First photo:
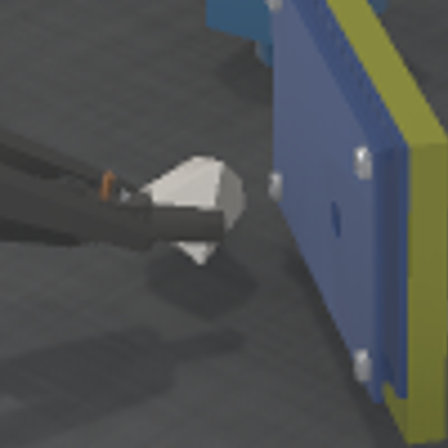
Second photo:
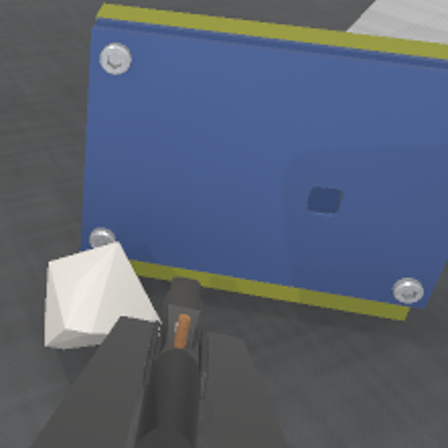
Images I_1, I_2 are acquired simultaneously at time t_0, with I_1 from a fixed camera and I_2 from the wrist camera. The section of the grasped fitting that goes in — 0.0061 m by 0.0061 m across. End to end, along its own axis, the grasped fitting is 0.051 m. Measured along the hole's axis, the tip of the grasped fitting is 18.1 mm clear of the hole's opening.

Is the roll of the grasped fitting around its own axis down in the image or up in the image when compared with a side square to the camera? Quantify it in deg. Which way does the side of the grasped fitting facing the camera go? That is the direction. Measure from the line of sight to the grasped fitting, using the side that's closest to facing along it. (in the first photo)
Unclear from this view: probably between 20 degrees up and 53 degrees down. A closer look or another angle would help.

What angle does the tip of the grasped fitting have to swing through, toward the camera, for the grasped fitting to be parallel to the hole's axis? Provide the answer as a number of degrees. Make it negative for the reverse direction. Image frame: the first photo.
6

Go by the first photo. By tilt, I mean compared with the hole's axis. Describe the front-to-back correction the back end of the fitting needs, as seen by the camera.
Leaning away from the camera

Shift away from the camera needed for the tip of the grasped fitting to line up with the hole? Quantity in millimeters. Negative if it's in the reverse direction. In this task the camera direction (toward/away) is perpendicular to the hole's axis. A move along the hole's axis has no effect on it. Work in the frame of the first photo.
-31.7

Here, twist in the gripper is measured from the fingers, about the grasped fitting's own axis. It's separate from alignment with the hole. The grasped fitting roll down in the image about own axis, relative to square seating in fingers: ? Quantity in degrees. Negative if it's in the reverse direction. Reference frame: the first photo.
1
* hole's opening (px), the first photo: [335, 219]
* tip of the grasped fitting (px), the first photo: [222, 227]
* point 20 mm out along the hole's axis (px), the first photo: [242, 231]
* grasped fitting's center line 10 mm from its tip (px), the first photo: [177, 223]
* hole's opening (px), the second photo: [324, 201]
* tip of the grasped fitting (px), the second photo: [184, 289]
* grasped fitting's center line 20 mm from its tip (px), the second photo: [177, 344]
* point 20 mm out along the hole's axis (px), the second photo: [336, 261]
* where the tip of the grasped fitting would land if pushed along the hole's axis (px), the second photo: [190, 237]
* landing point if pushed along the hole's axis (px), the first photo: [303, 217]
